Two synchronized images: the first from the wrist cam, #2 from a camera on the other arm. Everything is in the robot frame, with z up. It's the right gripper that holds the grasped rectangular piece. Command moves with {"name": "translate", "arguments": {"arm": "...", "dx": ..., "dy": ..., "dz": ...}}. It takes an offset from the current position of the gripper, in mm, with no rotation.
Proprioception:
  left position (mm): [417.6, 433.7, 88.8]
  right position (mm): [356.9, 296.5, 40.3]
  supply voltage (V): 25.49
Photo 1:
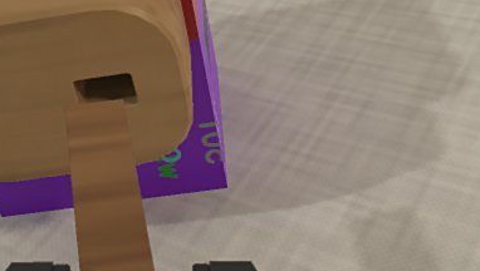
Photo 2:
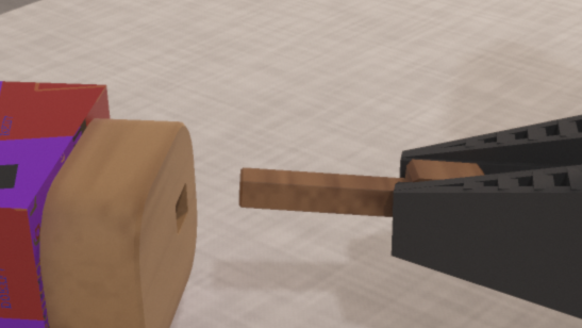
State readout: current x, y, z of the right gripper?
[356.9, 296.5, 40.3]
